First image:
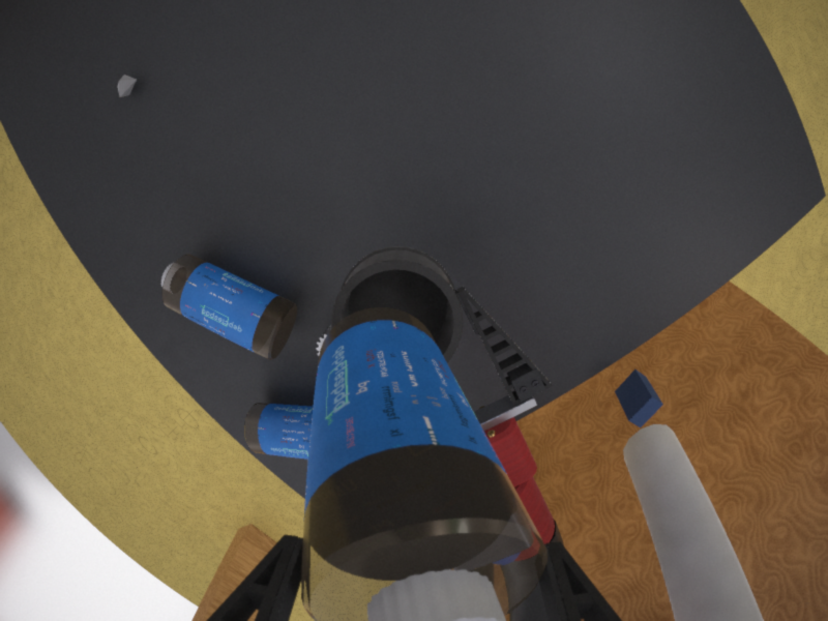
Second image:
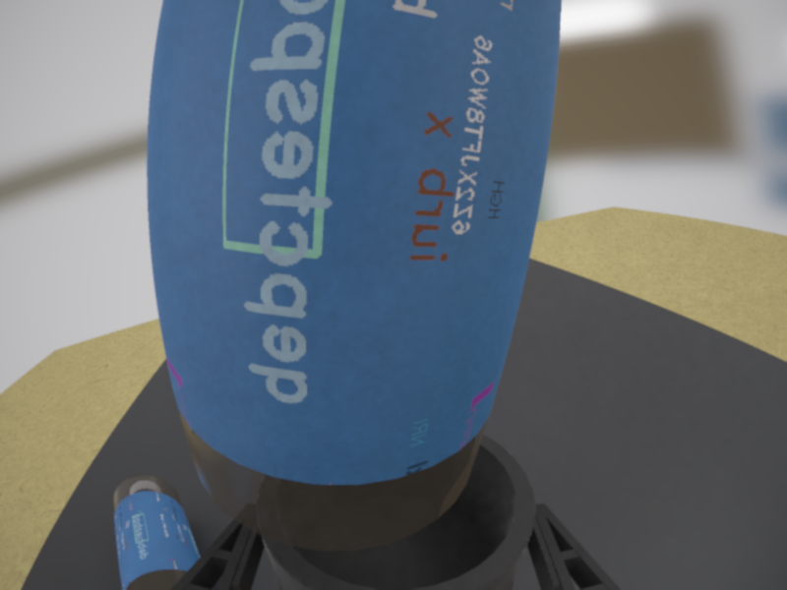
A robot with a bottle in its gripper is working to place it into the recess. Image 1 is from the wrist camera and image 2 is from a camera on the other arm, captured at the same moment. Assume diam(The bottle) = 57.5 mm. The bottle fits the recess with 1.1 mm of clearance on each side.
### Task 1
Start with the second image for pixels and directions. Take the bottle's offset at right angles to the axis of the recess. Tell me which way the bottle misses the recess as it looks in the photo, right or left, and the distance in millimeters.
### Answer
Left, 13 millimeters

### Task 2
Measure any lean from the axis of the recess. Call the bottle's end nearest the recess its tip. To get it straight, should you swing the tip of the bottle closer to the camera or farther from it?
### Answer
closer

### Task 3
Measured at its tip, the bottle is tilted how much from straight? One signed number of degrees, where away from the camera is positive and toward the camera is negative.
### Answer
+6°

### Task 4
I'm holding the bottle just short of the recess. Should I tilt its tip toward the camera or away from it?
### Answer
Toward the camera.

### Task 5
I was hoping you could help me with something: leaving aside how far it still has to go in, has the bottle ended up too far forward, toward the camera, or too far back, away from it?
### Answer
forward

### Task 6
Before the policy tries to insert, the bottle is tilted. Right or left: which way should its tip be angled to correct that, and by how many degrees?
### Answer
Right, 5 degrees

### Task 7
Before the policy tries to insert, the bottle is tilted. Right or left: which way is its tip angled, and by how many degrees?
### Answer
Left, 5 degrees
